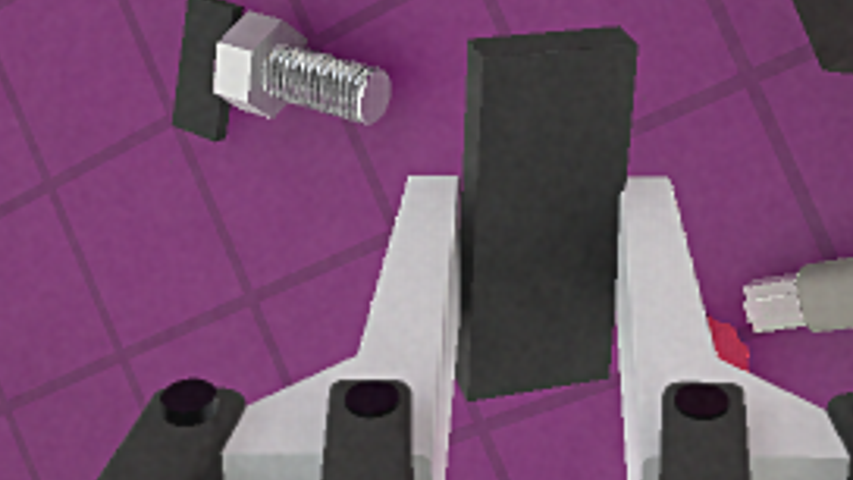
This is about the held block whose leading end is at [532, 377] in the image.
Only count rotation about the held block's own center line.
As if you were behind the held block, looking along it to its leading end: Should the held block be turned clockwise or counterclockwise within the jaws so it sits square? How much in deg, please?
Clockwise, 19.5°

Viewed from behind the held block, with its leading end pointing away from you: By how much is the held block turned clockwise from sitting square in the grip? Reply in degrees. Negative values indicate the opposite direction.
-19.5
